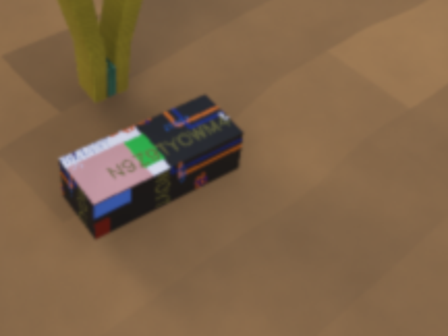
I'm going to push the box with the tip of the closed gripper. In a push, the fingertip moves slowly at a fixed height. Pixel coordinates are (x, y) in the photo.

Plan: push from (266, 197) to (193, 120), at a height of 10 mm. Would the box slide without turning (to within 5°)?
No.
